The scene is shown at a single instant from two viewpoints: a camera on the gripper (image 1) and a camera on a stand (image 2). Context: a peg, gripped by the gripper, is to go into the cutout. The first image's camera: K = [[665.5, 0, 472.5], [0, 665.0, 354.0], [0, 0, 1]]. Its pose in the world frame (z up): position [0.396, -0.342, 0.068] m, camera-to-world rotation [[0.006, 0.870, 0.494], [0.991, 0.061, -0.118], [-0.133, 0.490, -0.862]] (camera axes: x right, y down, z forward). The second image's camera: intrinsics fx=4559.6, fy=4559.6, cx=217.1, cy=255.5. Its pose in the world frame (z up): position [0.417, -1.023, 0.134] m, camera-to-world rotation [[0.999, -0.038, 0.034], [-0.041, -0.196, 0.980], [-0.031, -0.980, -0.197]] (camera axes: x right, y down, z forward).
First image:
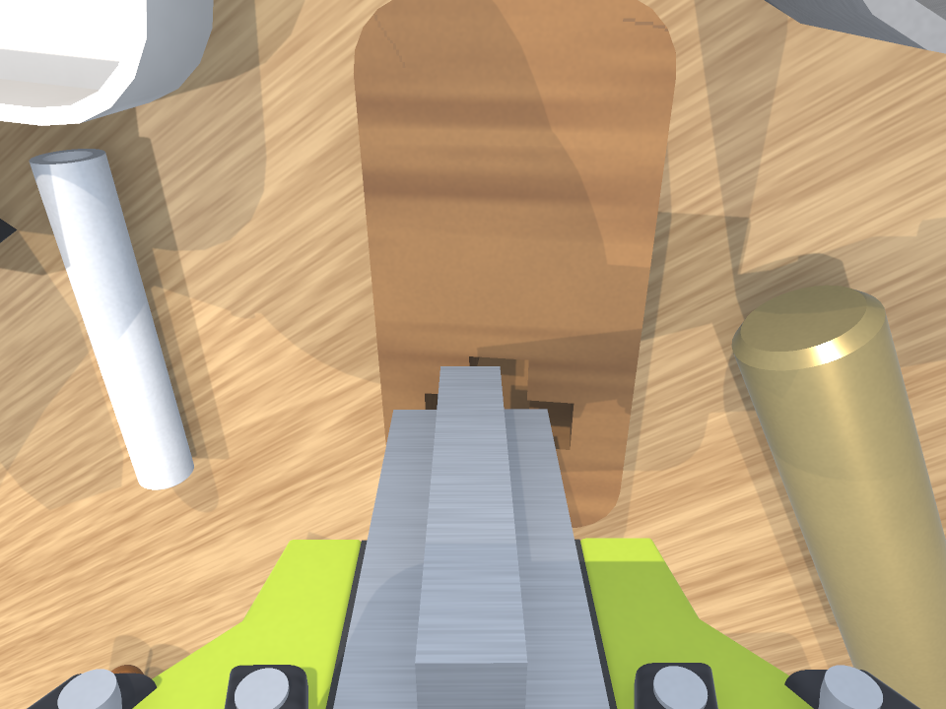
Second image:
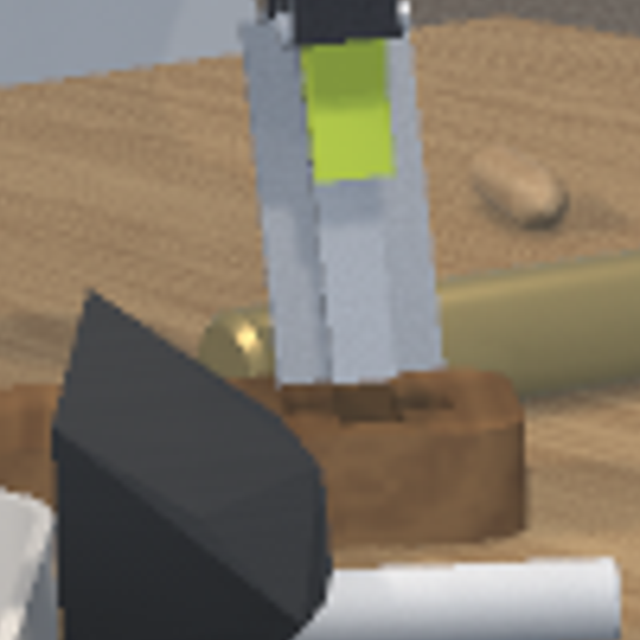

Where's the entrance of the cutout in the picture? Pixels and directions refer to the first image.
(497, 421)
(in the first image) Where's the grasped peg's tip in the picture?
(470, 433)
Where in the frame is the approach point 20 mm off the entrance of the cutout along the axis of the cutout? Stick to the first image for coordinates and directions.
(484, 501)
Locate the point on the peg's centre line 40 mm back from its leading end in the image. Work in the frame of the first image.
(471, 630)
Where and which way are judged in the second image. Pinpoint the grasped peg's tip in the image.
(360, 374)
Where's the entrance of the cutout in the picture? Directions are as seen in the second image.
(366, 404)
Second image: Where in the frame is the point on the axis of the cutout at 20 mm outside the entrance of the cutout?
(363, 275)
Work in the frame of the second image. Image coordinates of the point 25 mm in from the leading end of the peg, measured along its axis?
(343, 209)
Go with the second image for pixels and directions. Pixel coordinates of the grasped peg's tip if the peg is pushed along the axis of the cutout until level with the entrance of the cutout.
(361, 410)
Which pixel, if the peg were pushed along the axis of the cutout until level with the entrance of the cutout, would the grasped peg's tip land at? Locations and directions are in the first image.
(474, 414)
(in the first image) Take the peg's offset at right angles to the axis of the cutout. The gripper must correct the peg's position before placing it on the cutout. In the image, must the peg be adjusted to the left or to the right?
To the right
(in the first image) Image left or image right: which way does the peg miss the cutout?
Image left
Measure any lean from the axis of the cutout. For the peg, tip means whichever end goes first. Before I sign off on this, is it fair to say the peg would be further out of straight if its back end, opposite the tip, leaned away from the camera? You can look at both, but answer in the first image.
No
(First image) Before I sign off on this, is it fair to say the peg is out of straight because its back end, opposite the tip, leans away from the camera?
No
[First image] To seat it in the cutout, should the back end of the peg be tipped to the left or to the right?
left
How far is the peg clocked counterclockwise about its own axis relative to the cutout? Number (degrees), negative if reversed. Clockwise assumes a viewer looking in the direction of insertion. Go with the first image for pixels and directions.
0
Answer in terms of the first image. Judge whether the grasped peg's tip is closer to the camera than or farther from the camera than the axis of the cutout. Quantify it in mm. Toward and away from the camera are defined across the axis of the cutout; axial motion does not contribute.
closer, 0.5 mm
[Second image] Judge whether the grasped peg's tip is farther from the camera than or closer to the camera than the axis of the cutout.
closer
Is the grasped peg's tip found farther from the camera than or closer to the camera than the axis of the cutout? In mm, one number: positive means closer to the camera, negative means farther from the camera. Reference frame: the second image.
4.0
